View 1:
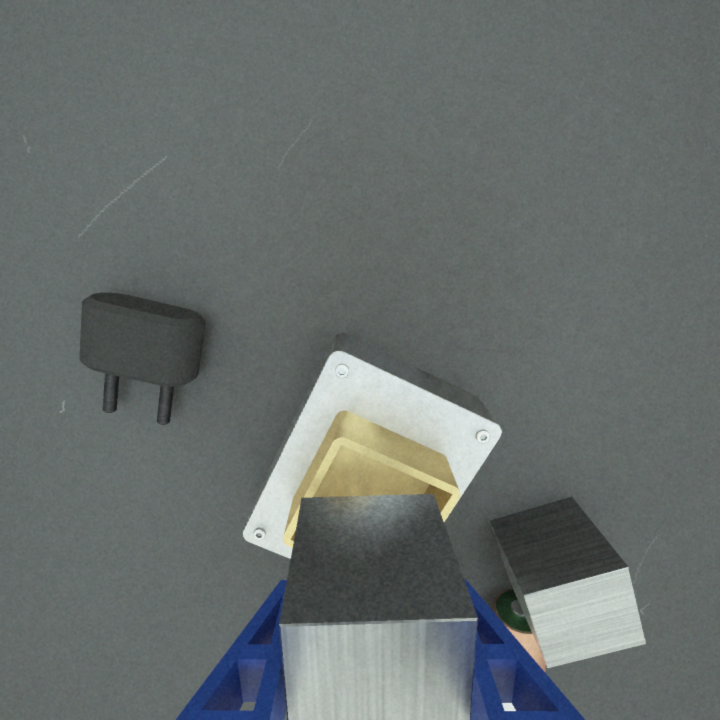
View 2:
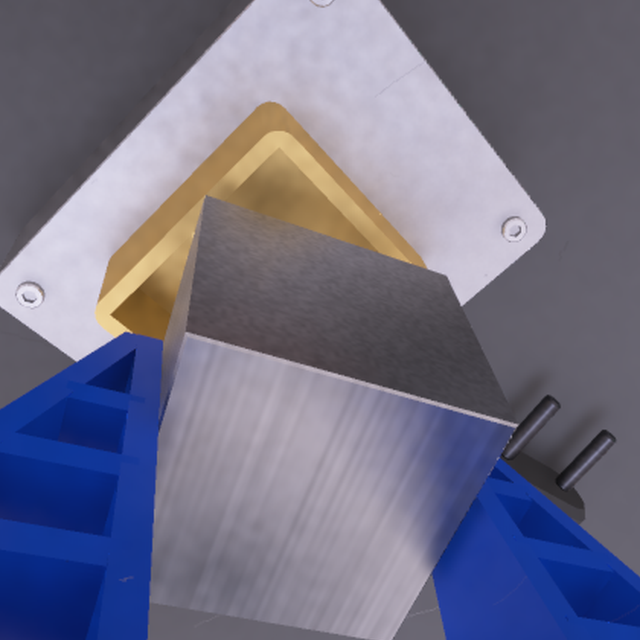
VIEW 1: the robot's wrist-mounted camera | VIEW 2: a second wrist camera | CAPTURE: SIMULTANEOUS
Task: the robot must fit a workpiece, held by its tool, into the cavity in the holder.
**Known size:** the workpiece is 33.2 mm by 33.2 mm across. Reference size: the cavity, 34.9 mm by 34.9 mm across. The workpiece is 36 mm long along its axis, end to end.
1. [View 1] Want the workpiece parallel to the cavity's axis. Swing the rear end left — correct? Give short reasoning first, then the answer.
Leading end at (368, 550)
30 mm back along its center line: (376, 662)
If it were straight, that would be at (371, 665)
The difference has a component of 5.2 px right
At about 5.21 px/mm, that's 5.2 / 5.21 = 1.0 mm
Its rear end leans asin(1.0 / 30) = 2° that way, so its leading end points left
=> Yes
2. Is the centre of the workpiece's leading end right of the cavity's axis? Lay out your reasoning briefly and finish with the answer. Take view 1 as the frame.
Leading end at (368, 550), cavity at (369, 517)
Gap along the axis ≈ 11.7 mm
Pushed straight in, it lands at (367, 520)
Its miss has a component of 2.2 px left
Scale that way ≈ 3.47 px/mm
Offset = 2.2 / 3.47 = 0.6 mm
=> No
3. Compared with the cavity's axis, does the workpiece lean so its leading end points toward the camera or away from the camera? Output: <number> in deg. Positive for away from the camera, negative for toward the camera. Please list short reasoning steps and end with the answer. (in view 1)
If it were straight, the workpiece would be seen about 42° from end-on
It's seen about 40° from end-on
Its rear end leans 42 - 40 = 2° toward the camera, so its leading end points away from the camera
=> 2
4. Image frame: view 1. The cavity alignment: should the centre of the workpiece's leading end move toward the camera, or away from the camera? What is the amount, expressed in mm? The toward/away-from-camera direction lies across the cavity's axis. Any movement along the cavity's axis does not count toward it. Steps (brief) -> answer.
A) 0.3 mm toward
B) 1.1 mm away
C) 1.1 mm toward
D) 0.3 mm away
View 1: leading end at (368, 550), cavity at (369, 517)
View 2: leading end at (291, 344), cavity at (278, 313)
Let g be the gap along the axis, d the offset away from view 1's camera, and s the offset to the right in view 1
s ≈ -0.6 mm
In view 1 it looks 8.1 mm out along the axis: 0.62 g + 0.79 d = 8.1
In view 2 it looks 4.4 mm out along the axis: 0.43 g - 0.82 d - 0.38 s = 4.4
Solving: g = 11.7 mm, d = 1.1 mm
=> C
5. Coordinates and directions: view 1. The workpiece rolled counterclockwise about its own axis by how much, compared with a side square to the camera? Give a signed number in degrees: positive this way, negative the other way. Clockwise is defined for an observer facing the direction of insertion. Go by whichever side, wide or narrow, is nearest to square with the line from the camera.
-3
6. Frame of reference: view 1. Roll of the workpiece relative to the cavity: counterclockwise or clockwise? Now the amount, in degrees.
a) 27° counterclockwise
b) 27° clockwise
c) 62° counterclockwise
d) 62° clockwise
a
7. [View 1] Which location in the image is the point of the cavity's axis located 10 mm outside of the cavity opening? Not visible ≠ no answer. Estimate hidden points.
(370, 542)
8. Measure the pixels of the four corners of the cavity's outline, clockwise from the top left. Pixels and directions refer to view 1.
(341, 444), (452, 494), (395, 582), (290, 539)
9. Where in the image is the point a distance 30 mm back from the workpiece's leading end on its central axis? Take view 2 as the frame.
(302, 476)
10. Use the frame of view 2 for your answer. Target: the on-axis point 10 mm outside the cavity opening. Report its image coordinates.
(283, 344)
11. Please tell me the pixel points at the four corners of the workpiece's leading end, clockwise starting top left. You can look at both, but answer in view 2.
(205, 193), (446, 274), (358, 461), (144, 409)
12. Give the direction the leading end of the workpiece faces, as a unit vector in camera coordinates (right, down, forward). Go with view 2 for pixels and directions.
[-0.13, -0.57, 0.81]
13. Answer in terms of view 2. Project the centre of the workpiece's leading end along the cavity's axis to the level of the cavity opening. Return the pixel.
(284, 308)
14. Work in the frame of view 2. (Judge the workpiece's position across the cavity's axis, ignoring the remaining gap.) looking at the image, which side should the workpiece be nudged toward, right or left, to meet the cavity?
left
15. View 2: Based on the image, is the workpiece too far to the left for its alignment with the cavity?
No
